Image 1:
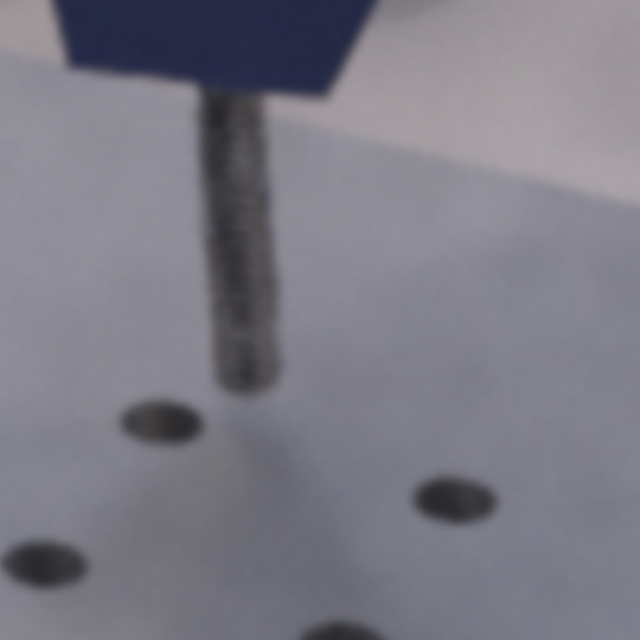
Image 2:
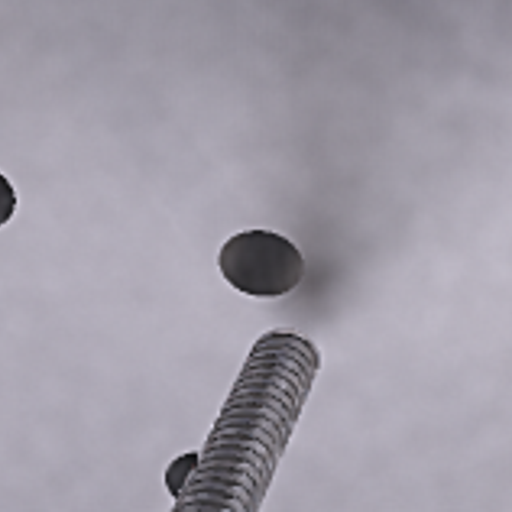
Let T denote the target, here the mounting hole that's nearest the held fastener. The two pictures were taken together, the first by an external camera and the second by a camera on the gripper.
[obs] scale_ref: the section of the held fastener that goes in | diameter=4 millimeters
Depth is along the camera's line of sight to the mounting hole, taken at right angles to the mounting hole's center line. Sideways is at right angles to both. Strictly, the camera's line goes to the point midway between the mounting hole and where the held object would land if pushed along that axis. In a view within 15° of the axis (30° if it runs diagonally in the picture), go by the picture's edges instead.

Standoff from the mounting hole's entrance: 2 mm

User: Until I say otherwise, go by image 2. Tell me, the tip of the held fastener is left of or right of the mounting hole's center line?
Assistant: Right
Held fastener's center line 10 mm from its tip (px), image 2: (223, 492)
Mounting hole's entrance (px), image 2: (261, 263)

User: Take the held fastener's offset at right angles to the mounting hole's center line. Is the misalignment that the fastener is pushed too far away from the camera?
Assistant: Yes

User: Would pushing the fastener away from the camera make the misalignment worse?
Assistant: Yes

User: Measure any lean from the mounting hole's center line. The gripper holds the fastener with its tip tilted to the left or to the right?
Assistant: The tip is tilted to the right.

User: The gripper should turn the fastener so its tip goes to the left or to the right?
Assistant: So the tip goes to the left.
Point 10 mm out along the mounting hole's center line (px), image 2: (198, 407)

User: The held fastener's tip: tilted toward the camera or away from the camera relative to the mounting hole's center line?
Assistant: Away

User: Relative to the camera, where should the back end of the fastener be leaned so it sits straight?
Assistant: Away from the camera
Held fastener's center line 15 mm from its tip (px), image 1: (231, 144)
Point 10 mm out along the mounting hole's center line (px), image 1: (169, 266)
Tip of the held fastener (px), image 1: (249, 382)
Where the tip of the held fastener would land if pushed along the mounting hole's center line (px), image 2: (298, 326)
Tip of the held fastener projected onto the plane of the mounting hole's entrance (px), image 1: (247, 415)
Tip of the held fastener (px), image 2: (286, 356)
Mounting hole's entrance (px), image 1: (162, 422)

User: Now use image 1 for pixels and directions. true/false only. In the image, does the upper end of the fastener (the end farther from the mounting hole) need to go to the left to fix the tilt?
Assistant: false

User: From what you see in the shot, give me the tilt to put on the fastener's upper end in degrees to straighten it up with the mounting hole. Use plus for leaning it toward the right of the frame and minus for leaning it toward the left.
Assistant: 6.3°
